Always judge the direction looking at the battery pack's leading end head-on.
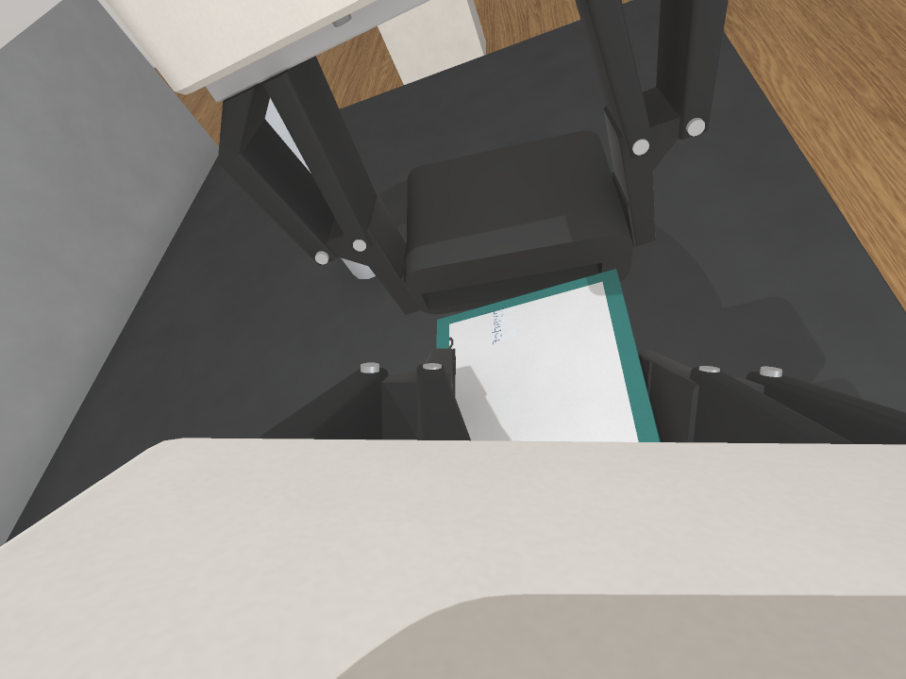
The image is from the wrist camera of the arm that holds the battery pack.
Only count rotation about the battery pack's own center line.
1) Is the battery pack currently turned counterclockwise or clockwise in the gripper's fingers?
clockwise

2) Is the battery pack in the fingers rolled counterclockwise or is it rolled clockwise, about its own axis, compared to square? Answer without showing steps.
clockwise
